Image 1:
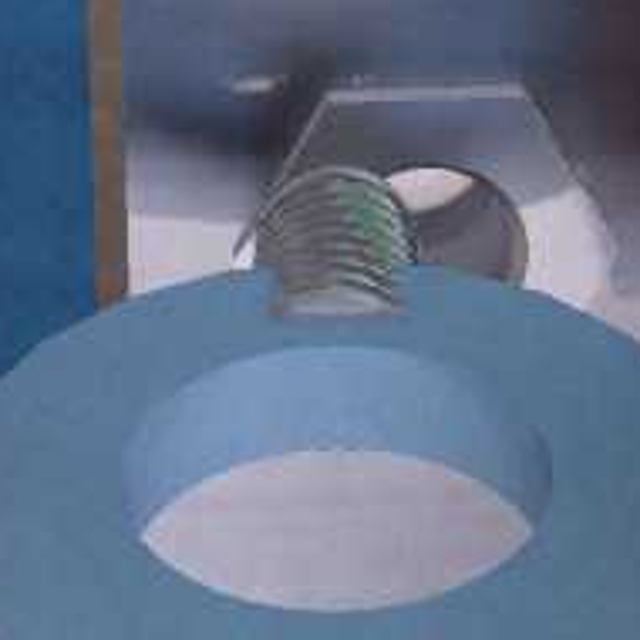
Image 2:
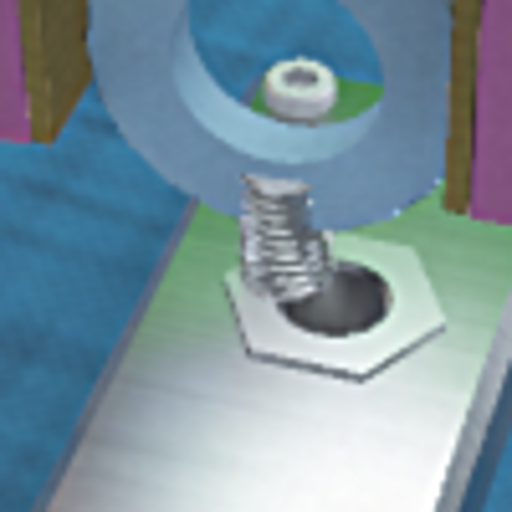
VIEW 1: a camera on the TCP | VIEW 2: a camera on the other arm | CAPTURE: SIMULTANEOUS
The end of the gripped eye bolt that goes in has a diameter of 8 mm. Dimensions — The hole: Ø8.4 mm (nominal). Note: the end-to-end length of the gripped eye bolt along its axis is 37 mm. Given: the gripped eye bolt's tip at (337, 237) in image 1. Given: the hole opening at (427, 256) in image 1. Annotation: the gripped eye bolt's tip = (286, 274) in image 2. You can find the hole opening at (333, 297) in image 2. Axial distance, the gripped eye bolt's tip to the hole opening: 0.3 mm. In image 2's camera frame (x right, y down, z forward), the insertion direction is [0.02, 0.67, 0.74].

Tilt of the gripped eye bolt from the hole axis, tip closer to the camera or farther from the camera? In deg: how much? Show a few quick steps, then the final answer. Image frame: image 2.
If it were straight, the gripped eye bolt would be seen about 50° from end-on
It's seen about 50° from end-on
Its rear end leans 50 - 50 = 0°
Answer: 0°

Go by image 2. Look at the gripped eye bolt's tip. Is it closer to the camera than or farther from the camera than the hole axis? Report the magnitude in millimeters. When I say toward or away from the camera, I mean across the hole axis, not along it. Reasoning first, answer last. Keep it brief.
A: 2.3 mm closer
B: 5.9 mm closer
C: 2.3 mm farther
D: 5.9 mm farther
Image 2: tip at (286, 274), hole at (333, 297)
Image 1: tip at (337, 237), hole at (427, 256)
Let g be the gap along the axis, d the offset away from image 2's camera, and s the offset to the right in image 2
s ≈ -3.9 mm
In image 2 it looks 1.7 mm out along the axis: 0.76 g + 0.65 d + 0.01 s = 1.7
In image 1 it looks -1.5 mm out along the axis: 0.5 g - 0.86 d - 0.09 s = -1.5
Solving: g = 0.3 mm, d = 2.3 mm
Answer: C

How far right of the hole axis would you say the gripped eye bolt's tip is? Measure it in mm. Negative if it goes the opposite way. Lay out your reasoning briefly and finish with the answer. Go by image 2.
Tip at (286, 274), hole at (333, 297)
Gap along the axis ≈ 0.3 mm
Pushed straight in, it lands at (286, 276)
Its miss has a component of 48.1 px left
Scale that way ≈ 12.21 px/mm
Offset = 48.1 / 12.21 = 3.9 mm
Answer: -3.9

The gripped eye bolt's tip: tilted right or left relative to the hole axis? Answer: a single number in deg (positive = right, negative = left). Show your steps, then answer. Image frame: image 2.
Tip at (286, 274)
20 mm back along its center line: (284, 70)
If it were straight, that would be at (295, 72)
The difference has a component of 11.6 px left
At about 13.12 px/mm, that's 11.6 / 13.12 = 0.9 mm
Its rear end leans asin(0.9 / 20) = 3° that way, so its tip points right
Answer: 3

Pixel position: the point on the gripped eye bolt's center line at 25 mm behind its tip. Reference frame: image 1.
(337, 579)

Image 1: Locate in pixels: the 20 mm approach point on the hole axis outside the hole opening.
(469, 516)

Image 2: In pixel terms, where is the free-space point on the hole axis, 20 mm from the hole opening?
(346, 95)

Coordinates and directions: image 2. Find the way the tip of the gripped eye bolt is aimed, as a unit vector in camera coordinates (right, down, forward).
[0.06, 0.68, 0.73]

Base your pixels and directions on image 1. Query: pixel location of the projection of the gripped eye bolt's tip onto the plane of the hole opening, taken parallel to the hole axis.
(336, 234)
